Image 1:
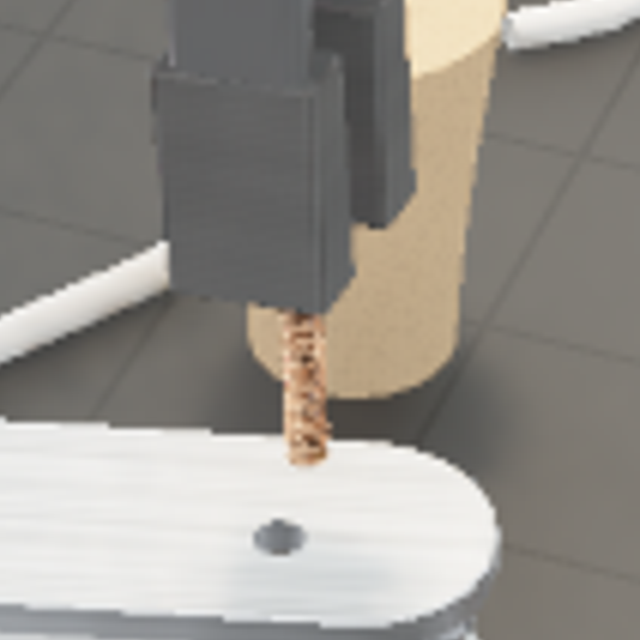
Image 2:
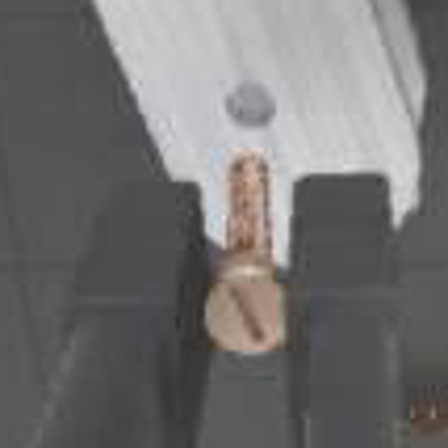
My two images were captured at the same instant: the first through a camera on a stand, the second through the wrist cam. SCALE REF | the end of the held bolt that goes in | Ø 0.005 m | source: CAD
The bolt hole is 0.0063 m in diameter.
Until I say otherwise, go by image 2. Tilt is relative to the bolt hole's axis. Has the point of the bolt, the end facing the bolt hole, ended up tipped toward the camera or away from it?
Away from it

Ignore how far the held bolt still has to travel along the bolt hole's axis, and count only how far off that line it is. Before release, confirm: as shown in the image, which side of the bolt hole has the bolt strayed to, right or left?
Right

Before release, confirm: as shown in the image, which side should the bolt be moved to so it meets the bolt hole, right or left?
Left

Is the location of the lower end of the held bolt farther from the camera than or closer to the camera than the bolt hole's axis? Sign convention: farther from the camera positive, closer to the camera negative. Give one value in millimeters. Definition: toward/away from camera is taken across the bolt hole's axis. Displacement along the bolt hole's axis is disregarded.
2.4

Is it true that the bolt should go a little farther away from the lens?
No

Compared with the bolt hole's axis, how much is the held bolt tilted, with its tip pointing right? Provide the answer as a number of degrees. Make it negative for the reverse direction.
-6

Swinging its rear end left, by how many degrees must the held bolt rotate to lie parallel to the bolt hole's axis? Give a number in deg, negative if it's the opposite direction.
6
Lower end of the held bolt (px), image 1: (307, 457)
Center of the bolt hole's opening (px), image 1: (279, 537)
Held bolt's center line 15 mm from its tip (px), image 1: (303, 344)
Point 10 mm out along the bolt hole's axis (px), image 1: (279, 472)
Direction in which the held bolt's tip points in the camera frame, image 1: [0.02, 0.86, 0.52]
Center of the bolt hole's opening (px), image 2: (250, 106)
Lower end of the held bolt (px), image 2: (249, 170)
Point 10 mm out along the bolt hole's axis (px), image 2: (240, 140)
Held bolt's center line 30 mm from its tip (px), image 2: (248, 280)
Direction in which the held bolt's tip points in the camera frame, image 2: [-0.05, -0.43, 0.90]
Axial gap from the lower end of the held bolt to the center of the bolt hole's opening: 12.1 mm
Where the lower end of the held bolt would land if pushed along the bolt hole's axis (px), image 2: (261, 128)
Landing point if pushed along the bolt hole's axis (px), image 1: (307, 537)
